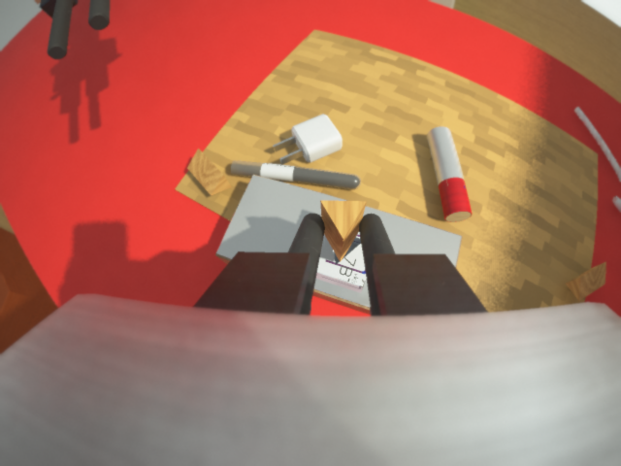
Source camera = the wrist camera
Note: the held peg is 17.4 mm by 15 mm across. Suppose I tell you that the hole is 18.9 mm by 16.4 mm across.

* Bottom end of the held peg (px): x=340, y=241
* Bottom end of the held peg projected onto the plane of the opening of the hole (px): x=340, y=244
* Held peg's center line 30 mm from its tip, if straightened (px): x=340, y=216
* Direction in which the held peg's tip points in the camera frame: [0.06, 0.34, 0.94]

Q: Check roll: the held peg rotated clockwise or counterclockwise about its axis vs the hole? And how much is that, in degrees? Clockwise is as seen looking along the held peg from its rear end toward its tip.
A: Counterclockwise, 17.6 degrees

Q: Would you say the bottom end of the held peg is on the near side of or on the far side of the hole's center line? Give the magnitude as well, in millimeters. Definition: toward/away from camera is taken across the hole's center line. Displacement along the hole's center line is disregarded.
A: Near side, 0.1 mm
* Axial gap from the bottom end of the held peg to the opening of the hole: 4.1 mm
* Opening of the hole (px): x=343, y=244

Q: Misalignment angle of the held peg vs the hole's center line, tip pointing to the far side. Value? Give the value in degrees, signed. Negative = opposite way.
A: 0.7

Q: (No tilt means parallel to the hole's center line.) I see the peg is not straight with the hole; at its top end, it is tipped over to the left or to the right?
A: It is tipped to the right.
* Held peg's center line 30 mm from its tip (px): x=343, y=217
